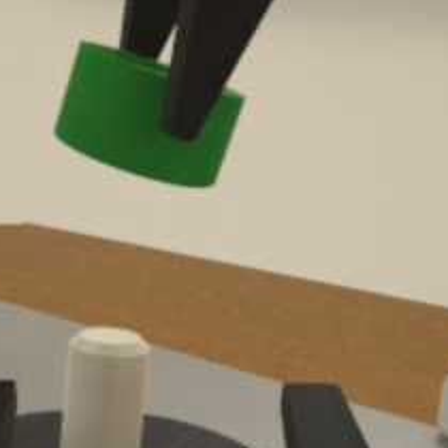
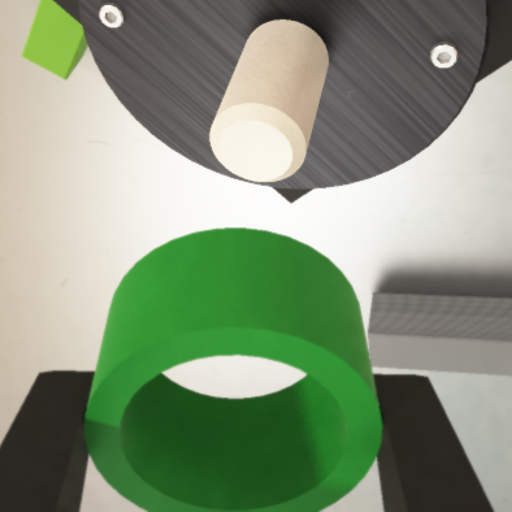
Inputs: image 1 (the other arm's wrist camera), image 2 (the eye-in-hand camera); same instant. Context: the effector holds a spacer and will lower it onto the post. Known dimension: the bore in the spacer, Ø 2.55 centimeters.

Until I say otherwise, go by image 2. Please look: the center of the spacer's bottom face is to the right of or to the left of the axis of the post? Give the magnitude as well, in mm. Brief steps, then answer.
Leading end at (235, 329), post at (255, 151)
Gap along the axis ≈ 37.6 mm
Pushed straight on, it lands at (285, 154)
Its miss has a component of 30.0 px right
Scale that way ≈ 5.98 px/mm
Offset = 30.0 / 5.98 = 5.0 mm
Answer: 5.0 mm right
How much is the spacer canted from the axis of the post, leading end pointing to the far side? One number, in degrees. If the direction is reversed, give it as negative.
12
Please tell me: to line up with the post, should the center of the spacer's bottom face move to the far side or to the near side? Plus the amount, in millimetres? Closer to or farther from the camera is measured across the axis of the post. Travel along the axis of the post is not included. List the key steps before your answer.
Image 2: leading end at (235, 329), post at (255, 151)
Image 1: leading end at (135, 156), post at (110, 335)
Let g be the gap along the axis, d the offset away from image 2's camera, and s the offset to the right in image 2
s ≈ 5.0 mm
In image 2 it looks 23.1 mm out along the axis: 0.64 g + 0.77 d - 0.02 s = 23.1
In image 1 it looks 35.0 mm out along the axis: 0.97 g - 0.01 d - 0.26 s = 35.0
Solving: g = 37.4 mm, d = -1.0 mm
Answer: 1.0 mm to the far side
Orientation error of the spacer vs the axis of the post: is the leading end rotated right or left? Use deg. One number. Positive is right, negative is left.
-10
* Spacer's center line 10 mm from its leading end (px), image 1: (150, 108)
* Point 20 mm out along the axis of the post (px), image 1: (119, 240)
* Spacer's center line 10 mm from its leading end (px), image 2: (234, 386)
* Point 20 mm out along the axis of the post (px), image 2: (227, 233)
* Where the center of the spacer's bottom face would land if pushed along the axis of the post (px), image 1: (117, 342)
